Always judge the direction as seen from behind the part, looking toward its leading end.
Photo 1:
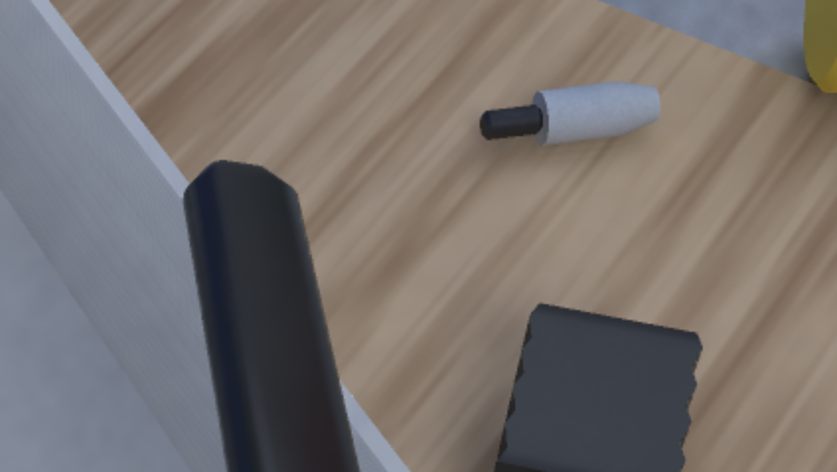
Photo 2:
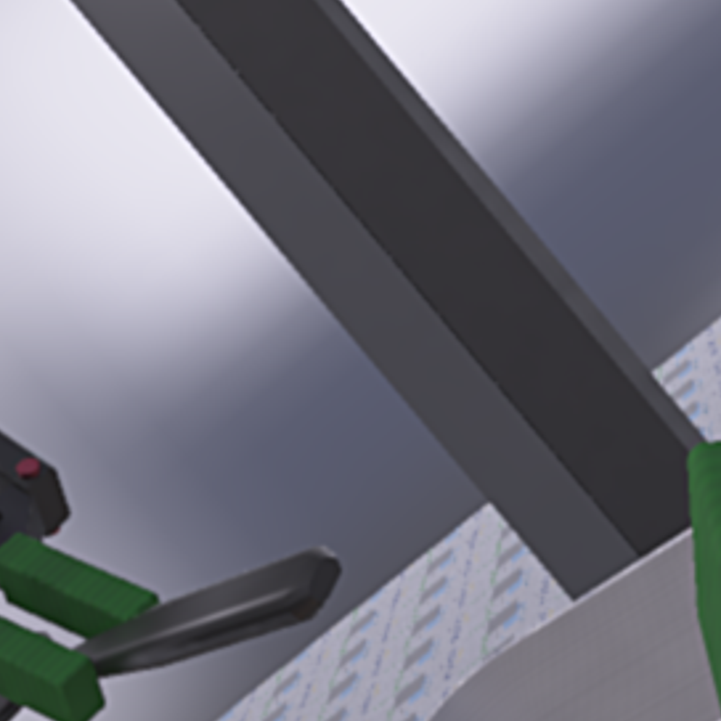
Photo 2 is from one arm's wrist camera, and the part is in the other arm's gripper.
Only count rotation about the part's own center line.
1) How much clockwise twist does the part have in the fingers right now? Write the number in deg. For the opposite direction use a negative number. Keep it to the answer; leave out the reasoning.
16
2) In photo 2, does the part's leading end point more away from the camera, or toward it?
Toward
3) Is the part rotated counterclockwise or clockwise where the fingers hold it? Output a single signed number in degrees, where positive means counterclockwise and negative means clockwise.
-16
